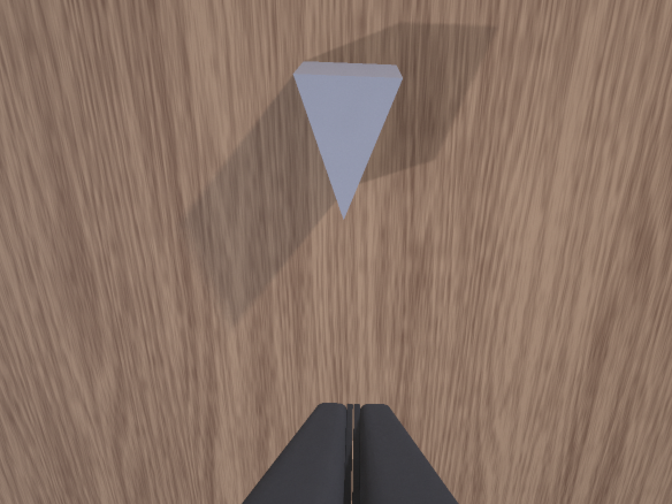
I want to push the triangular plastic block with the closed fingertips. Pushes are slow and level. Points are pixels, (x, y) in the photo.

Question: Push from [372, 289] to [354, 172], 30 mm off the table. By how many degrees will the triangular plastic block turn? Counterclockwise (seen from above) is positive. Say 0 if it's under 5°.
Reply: -10
